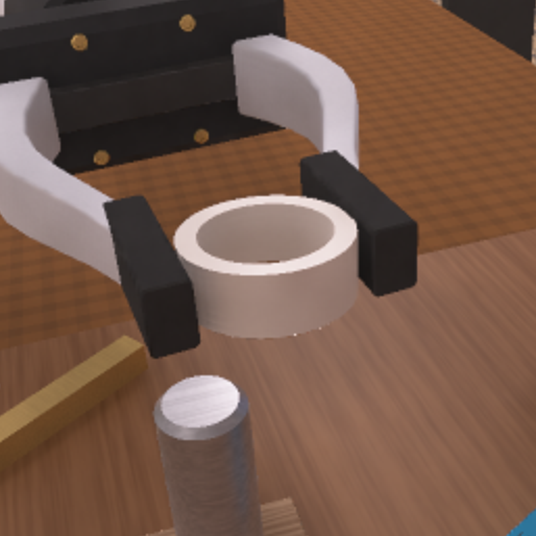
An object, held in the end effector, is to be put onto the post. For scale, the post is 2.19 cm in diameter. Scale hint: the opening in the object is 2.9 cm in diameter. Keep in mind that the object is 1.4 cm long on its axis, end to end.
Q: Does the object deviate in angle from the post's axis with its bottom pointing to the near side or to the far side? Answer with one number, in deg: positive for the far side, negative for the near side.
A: -4

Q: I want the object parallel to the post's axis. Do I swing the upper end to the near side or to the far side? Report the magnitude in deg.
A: Near side, 4 deg

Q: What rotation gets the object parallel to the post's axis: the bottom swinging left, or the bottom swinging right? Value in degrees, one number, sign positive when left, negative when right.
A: -1

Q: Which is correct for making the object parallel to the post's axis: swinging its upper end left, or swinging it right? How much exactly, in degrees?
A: Left, 1 deg

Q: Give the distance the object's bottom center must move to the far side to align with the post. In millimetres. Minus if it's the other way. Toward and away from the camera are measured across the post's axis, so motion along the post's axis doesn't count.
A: -1.1

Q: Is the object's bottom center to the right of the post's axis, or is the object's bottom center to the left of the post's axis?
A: Right

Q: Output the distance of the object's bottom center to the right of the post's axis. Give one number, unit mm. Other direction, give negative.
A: 18.1
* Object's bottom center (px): (269, 291)
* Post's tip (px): (200, 400)
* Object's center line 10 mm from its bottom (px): (266, 250)
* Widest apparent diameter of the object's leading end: 177 px
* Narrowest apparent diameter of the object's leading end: 86 px
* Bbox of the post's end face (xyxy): [161, 375, 238, 427]
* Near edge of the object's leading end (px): (279, 338)
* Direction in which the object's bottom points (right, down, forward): [0.06, 0.90, 0.44]
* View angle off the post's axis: 50 deg
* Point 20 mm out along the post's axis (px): (189, 329)
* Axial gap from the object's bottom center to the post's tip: 26.4 mm
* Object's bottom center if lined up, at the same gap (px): (185, 305)
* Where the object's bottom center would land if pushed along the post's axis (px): (278, 387)
